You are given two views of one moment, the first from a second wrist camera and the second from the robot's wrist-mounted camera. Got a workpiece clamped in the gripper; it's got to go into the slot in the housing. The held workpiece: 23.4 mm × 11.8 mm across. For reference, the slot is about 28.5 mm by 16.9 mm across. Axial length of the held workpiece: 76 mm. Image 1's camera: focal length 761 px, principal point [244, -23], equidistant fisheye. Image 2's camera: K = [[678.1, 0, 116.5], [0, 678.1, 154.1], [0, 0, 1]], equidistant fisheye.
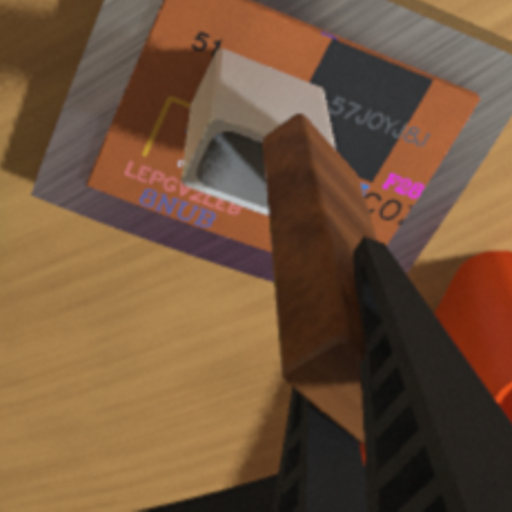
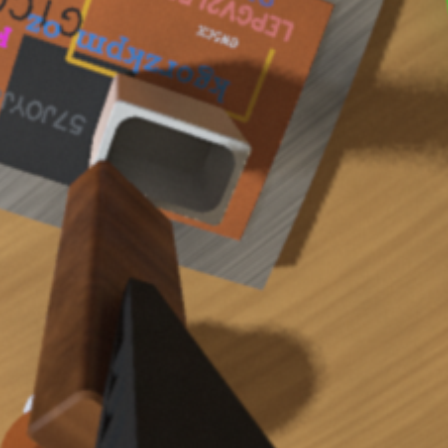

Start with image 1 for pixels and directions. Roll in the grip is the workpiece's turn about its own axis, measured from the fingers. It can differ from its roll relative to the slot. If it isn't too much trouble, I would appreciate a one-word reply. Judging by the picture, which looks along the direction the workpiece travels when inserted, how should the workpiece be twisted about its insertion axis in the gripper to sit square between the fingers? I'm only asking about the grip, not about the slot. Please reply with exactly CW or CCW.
CCW
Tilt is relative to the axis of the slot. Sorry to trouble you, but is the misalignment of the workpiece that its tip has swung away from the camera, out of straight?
Yes
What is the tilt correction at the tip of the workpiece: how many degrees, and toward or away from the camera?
4.9° toward the camera
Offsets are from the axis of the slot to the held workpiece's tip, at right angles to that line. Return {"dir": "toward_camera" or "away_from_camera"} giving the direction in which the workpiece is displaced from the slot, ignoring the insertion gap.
{"dir": "toward_camera"}
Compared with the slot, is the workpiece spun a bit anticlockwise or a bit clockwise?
clockwise
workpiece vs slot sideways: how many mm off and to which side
12.2 mm, right
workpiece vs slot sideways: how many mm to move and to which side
12.2 mm, left
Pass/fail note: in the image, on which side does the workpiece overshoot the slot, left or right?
Right
